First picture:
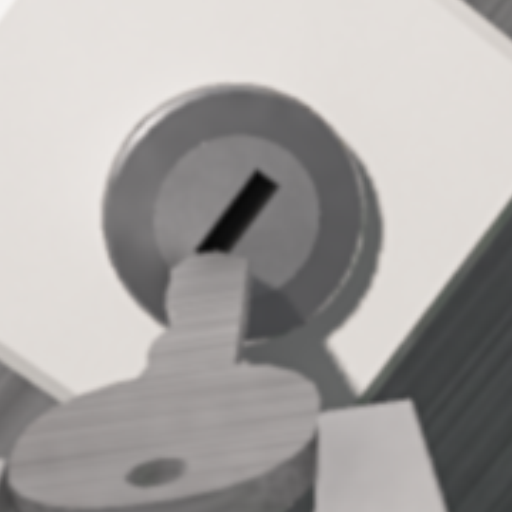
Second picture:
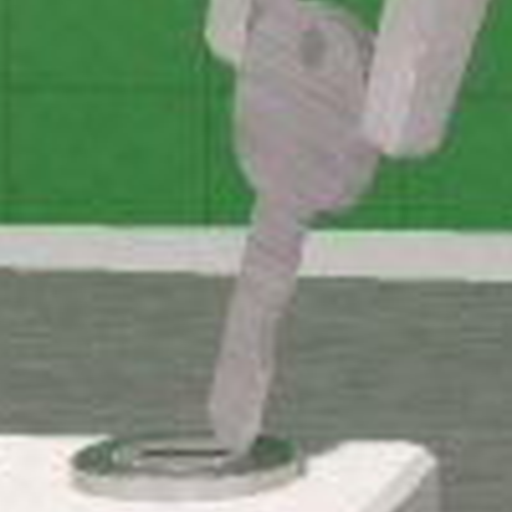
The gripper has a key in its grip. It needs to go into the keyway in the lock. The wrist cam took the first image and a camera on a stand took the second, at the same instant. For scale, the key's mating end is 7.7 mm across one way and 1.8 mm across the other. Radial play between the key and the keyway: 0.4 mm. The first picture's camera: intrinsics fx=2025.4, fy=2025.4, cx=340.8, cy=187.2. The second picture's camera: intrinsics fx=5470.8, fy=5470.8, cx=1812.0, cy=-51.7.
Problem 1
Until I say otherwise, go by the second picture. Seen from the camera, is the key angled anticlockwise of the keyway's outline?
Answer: No
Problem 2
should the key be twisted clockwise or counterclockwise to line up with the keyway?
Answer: counterclockwise
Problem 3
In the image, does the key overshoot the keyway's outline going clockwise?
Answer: Yes.
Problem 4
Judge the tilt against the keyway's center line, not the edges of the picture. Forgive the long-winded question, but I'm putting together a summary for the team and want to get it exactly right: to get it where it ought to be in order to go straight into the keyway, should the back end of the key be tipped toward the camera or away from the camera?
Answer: Away
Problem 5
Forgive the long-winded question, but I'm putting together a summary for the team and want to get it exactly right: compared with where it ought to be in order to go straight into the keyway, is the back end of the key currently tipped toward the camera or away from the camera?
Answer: Toward
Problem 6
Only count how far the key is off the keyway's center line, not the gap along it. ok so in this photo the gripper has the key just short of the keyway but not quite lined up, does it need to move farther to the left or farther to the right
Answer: farther to the left
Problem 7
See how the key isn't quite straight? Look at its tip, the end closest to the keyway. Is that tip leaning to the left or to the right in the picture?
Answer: Left
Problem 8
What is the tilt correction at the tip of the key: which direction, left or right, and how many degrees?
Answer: Right, 11.9°
